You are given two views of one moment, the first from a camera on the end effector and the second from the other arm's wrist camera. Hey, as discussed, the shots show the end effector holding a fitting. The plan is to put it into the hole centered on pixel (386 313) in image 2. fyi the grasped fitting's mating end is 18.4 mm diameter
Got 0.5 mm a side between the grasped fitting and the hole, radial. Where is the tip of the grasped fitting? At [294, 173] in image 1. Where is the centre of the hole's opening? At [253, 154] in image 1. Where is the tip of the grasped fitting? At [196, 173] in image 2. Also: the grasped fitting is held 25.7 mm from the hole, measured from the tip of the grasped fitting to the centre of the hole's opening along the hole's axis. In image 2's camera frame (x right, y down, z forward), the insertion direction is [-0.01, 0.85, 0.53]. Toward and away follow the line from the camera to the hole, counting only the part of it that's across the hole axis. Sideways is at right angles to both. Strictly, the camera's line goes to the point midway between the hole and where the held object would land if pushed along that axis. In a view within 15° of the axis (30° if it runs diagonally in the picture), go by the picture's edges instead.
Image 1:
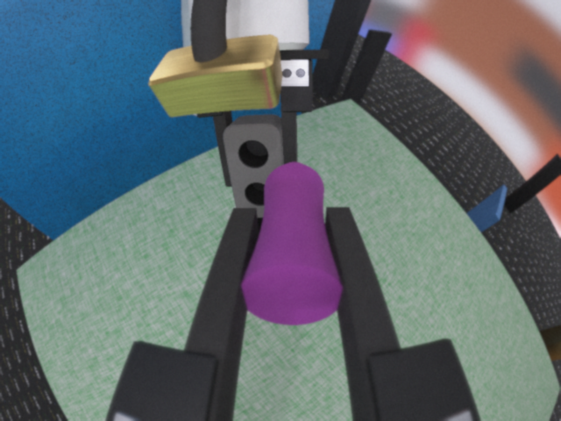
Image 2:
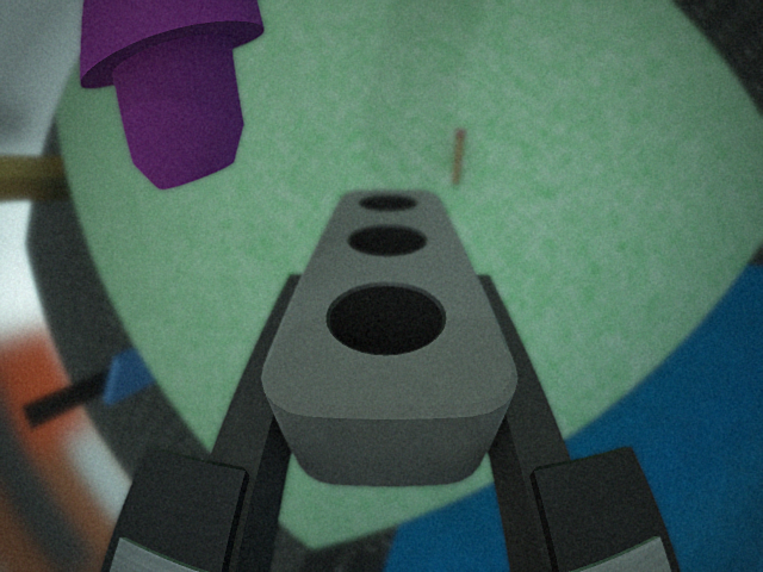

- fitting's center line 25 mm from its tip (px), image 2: [167, 21]
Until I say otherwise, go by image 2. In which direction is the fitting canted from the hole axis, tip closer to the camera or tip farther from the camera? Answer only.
farther
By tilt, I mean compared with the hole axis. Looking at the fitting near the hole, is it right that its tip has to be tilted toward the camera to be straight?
Yes
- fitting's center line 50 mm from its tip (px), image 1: [293, 231]
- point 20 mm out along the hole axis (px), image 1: [245, 168]
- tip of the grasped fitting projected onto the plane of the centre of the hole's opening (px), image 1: [297, 154]
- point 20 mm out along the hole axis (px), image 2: [385, 198]
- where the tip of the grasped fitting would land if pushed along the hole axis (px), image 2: [229, 309]
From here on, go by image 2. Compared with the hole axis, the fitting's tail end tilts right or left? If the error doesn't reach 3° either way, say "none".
left
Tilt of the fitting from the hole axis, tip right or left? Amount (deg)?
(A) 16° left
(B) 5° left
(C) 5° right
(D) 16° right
C
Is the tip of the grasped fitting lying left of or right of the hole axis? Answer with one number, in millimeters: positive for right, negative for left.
-27.5
